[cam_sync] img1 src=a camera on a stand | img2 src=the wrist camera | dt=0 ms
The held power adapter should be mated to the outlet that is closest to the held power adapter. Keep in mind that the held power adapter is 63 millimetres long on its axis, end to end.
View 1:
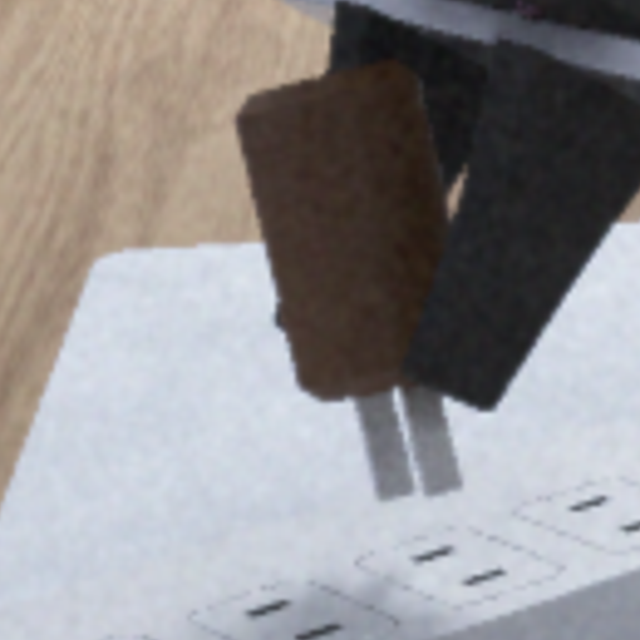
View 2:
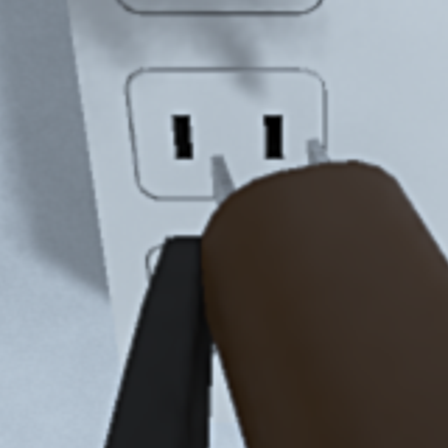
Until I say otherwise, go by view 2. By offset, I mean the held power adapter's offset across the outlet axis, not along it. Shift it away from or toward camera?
Away
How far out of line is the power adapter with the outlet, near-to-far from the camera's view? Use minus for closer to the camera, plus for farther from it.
-3 mm
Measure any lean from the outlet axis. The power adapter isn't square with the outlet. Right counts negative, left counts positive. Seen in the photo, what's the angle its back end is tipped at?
-18°
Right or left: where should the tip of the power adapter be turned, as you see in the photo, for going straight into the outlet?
right
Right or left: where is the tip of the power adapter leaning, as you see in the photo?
left
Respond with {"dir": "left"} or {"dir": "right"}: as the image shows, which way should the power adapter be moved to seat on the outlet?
{"dir": "left"}
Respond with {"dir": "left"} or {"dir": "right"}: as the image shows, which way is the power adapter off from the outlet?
{"dir": "right"}
